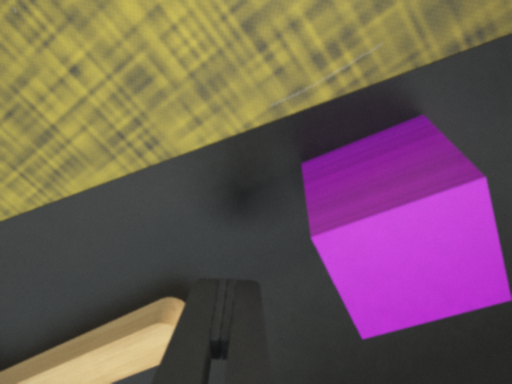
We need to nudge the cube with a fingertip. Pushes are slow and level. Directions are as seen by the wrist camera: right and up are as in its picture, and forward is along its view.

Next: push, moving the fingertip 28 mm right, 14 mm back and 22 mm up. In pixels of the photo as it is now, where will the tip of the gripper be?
(337, 215)

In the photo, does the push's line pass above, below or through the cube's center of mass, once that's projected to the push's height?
Above it

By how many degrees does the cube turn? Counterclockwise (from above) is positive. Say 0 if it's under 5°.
-27

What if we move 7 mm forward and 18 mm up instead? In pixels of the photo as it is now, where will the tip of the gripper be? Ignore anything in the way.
(230, 222)
